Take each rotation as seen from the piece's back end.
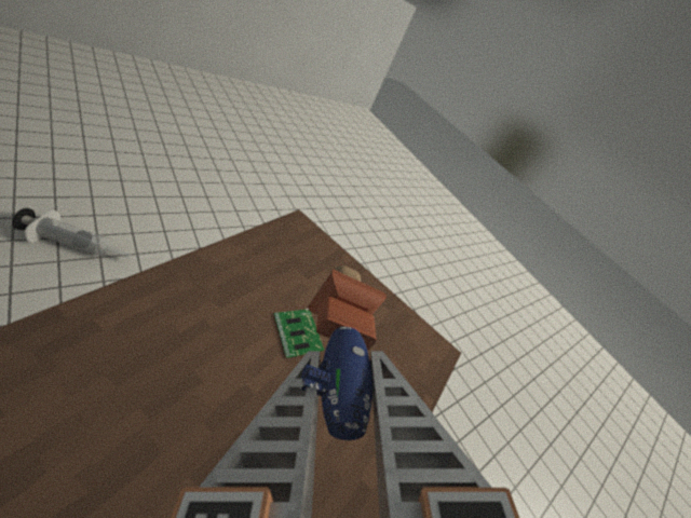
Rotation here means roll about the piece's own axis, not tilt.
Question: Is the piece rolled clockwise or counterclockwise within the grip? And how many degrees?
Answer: 30 degrees clockwise
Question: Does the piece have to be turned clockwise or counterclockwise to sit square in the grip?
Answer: counterclockwise
